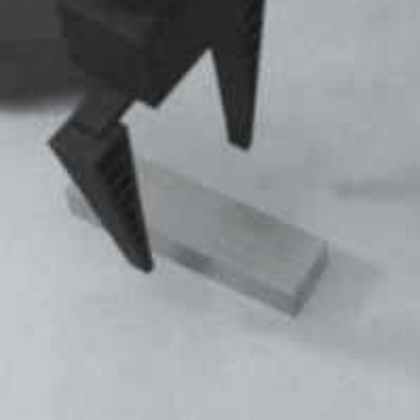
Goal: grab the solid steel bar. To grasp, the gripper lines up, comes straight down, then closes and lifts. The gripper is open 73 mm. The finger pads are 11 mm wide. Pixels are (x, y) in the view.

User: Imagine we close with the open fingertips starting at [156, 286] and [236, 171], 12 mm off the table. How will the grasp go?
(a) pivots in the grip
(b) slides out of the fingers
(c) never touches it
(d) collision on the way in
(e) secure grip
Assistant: e
